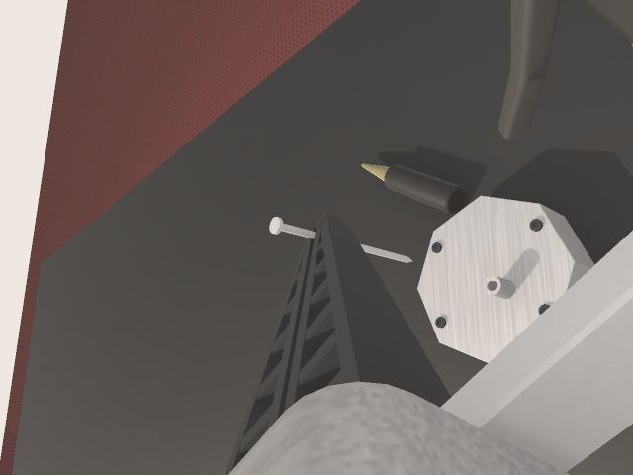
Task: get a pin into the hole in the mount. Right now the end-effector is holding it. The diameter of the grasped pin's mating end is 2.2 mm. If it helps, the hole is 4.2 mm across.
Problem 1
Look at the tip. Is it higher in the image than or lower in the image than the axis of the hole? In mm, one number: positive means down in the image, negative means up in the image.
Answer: -1.0

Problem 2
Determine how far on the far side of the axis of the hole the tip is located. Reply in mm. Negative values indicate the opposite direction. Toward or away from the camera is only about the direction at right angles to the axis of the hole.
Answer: -0.5

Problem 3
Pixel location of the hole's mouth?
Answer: (491, 285)

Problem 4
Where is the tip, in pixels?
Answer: (412, 261)

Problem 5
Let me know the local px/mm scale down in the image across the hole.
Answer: 2.4

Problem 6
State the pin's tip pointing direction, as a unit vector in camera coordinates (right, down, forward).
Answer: [0.73, 0.19, 0.65]

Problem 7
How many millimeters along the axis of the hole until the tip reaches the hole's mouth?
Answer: 53.8 mm

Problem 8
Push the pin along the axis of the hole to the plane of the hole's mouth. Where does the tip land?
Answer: (493, 283)

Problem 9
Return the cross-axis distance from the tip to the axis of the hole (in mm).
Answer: 1.1
